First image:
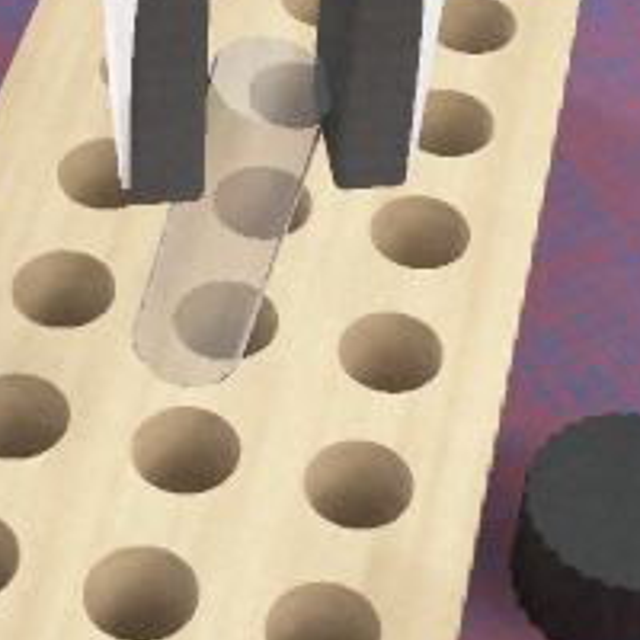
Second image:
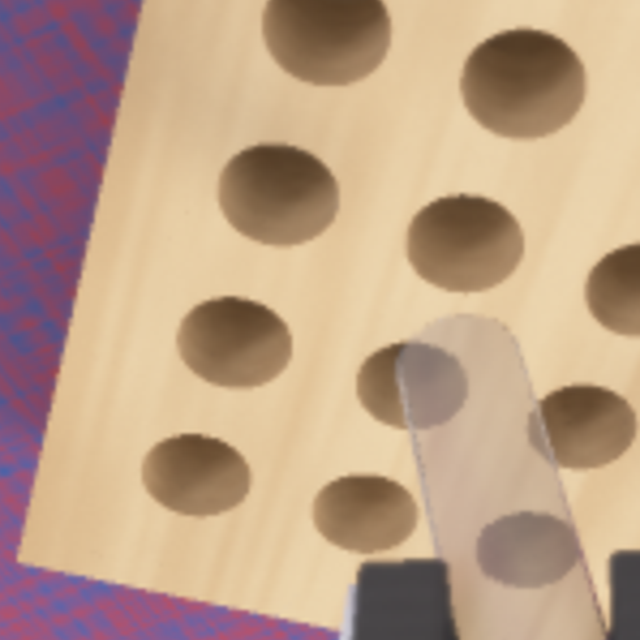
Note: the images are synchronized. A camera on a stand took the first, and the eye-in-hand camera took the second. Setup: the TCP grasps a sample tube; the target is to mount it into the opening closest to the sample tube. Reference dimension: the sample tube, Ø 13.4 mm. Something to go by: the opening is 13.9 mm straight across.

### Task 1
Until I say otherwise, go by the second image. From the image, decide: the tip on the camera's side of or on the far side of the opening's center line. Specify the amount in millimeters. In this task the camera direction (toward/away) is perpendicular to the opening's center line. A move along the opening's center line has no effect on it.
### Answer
1 mm to the far side

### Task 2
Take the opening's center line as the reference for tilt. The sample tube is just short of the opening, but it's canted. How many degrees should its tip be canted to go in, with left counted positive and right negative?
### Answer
-11°

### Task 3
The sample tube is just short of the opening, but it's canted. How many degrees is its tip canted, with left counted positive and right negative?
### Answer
+11°

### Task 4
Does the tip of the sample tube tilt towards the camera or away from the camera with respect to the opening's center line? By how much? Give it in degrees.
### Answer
2° towards

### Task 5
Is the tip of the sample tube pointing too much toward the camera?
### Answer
Yes
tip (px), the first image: [185, 346]
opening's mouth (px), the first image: [185, 449]
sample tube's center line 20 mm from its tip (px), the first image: [221, 237]
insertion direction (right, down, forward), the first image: [-0.05, 0.70, 0.71]
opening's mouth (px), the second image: [464, 244]
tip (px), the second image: [457, 358]
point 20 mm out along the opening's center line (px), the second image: [461, 350]
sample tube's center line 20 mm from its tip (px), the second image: [491, 489]
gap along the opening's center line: 21 mm
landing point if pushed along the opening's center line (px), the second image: [461, 249]
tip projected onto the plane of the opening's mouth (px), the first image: [183, 454]
